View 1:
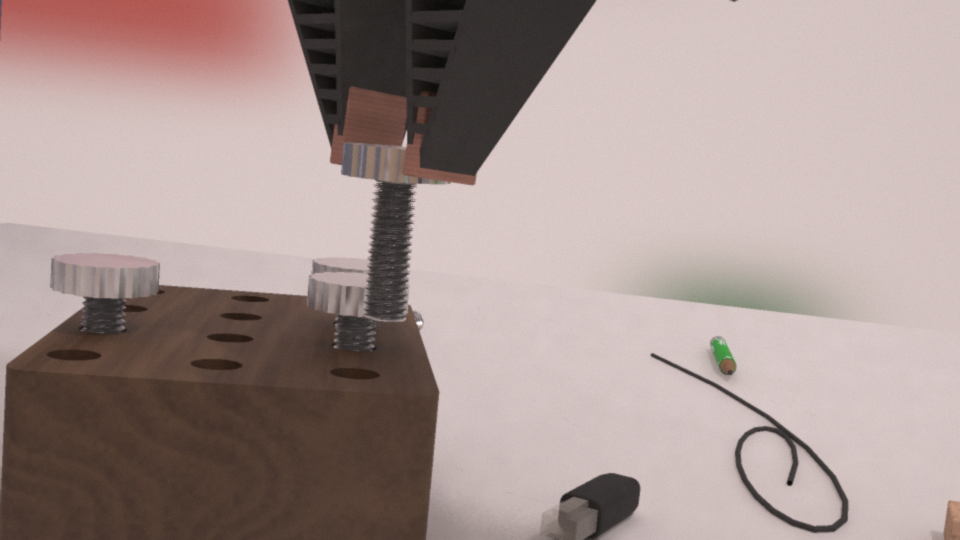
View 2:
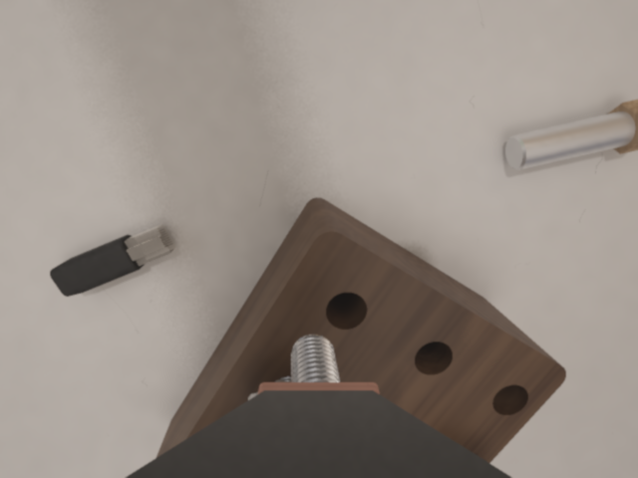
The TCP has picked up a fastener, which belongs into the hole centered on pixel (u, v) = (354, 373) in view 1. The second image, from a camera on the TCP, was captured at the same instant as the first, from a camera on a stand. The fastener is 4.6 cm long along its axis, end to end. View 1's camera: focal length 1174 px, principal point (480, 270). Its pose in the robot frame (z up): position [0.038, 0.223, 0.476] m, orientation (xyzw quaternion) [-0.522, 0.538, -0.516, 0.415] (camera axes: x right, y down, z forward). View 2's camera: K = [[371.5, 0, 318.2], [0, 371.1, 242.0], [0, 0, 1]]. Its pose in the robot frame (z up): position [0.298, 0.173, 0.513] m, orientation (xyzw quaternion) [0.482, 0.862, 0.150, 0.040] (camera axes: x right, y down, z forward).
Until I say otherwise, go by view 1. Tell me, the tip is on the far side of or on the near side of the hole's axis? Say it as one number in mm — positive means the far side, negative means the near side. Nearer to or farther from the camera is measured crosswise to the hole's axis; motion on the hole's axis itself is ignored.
10.9
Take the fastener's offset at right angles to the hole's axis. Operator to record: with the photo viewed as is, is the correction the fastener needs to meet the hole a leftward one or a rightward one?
Leftward
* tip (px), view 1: (384, 318)
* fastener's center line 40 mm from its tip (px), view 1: (396, 168)
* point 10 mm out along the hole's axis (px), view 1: (358, 335)
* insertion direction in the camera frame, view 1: [-0.09, 0.99, 0.12]
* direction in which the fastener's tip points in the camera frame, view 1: [-0.09, 0.99, 0.12]
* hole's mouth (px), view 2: (346, 311)
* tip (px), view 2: (312, 351)
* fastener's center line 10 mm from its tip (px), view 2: (314, 374)
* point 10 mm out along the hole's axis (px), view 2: (351, 327)
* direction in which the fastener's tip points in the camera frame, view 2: [-0.08, -0.30, 0.95]
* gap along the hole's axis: 13.0 mm
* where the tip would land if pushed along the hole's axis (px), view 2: (310, 327)
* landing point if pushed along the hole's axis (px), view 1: (380, 366)
